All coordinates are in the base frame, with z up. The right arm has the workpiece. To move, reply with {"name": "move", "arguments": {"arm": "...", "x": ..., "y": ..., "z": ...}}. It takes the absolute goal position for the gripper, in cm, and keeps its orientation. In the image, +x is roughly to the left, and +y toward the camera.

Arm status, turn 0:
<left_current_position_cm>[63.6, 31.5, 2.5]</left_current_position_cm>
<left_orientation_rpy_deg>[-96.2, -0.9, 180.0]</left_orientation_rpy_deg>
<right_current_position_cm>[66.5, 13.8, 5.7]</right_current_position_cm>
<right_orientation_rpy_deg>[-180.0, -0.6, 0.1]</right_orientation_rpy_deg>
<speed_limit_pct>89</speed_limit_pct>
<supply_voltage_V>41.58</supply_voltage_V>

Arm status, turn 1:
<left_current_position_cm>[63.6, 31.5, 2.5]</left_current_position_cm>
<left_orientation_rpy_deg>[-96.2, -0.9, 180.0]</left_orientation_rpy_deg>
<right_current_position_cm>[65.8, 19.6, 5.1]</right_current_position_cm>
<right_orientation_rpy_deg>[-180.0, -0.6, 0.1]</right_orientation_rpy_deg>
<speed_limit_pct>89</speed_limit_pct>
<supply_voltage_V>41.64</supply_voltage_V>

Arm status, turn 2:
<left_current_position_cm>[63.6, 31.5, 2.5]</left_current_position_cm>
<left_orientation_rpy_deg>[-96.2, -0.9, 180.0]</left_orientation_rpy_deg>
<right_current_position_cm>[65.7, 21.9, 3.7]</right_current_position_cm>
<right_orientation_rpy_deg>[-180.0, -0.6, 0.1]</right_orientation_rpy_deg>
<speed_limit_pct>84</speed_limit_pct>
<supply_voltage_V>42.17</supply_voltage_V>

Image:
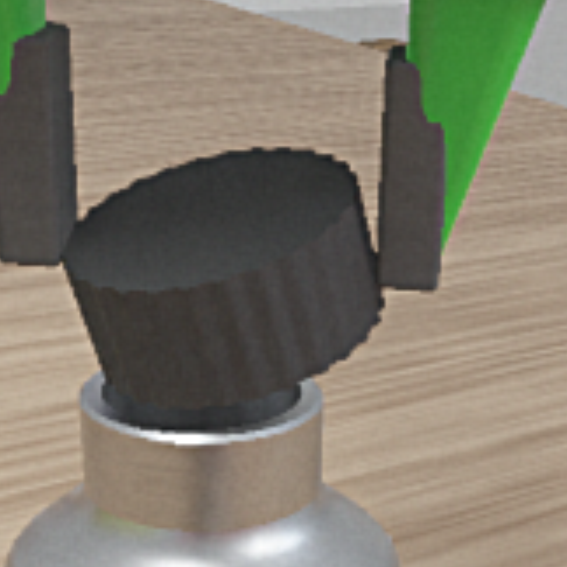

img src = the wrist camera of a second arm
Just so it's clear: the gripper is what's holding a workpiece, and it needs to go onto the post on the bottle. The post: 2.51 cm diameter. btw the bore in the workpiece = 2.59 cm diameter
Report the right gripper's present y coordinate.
21.9
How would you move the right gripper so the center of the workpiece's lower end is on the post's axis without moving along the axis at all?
{"name": "move", "arguments": {"arm": "right", "x": 66.1, "y": 22.2, "z": 3.7}}
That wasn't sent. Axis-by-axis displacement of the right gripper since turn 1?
[-0.1, 2.3, -1.4]
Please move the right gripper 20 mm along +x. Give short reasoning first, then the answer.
Now at [65.7, 21.9, 3.7]
Move by [2.0, 0.0, 0.0]
x: 65.7 + 2.0 = 67.7
y: 21.9 + 0.0 = 21.9
z: 3.7 + 0.0 = 3.7
=> {"name": "move", "arguments": {"arm": "right", "x": 67.7, "y": 21.9, "z": 3.7}}
